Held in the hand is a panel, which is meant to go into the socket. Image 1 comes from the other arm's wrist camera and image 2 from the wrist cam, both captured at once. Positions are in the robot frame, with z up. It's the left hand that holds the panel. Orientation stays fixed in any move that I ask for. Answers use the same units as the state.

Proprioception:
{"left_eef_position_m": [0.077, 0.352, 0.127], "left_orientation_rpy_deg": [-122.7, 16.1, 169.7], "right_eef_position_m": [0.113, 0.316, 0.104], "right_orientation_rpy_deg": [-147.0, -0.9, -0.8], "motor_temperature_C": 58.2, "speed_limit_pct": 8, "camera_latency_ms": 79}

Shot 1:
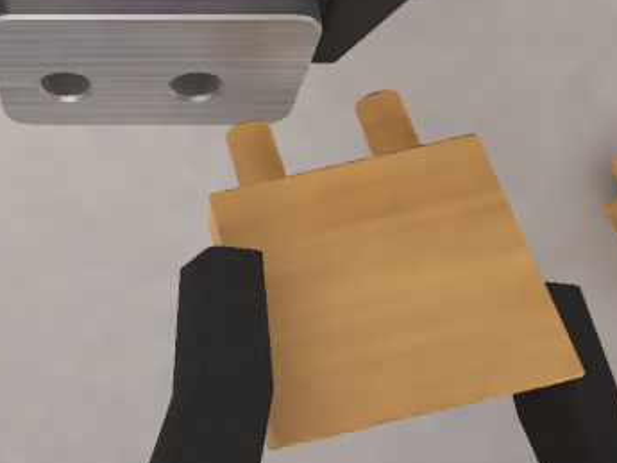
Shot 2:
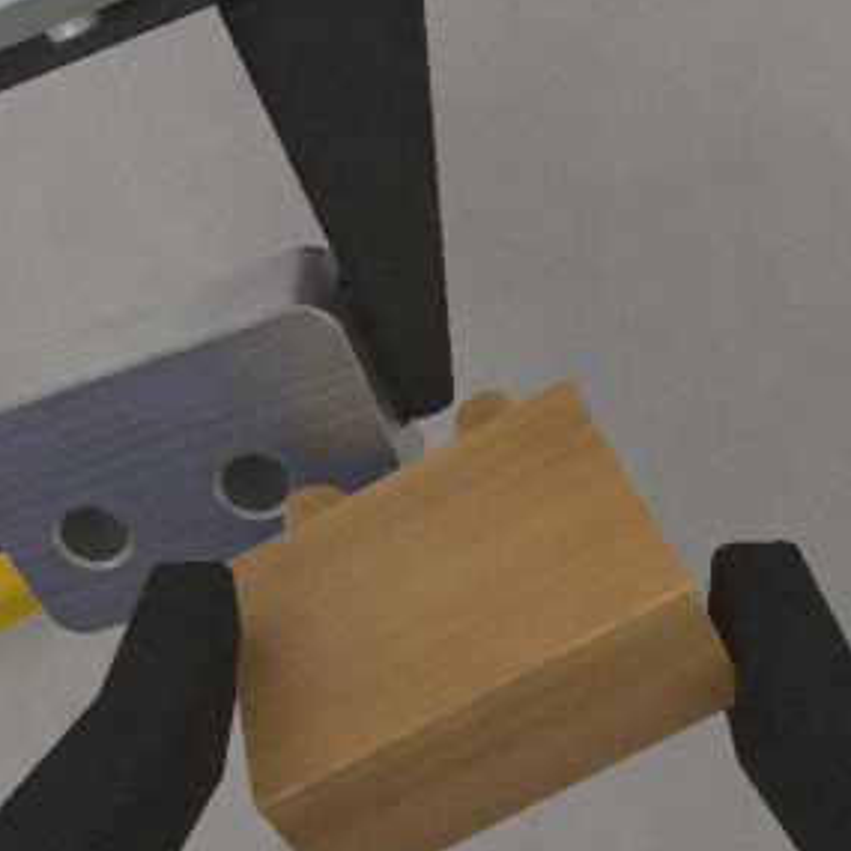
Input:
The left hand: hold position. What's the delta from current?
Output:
[0.000, 0.000, 0.000]
